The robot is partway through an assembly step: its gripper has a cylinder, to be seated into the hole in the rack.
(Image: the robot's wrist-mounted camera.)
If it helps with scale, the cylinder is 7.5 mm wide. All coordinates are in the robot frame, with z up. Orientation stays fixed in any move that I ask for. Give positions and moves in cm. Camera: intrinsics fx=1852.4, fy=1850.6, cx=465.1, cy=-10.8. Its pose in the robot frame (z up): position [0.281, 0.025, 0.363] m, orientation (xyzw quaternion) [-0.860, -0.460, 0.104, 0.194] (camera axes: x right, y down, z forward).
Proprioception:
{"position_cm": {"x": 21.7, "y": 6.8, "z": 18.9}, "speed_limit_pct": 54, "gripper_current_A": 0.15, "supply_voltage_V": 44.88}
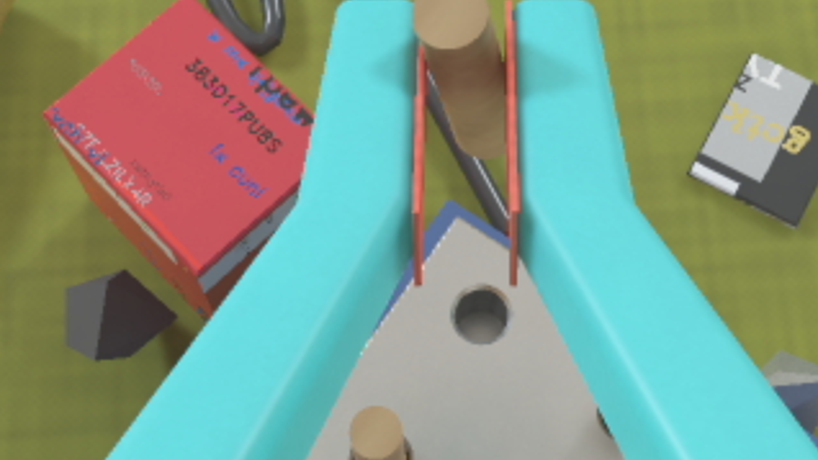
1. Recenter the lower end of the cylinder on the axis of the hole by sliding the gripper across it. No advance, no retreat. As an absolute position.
{"x": 21.5, "y": 7.0, "z": 18.9}

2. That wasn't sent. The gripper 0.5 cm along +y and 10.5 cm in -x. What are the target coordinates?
{"x": 11.2, "y": 7.3, "z": 18.9}

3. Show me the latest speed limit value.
54%
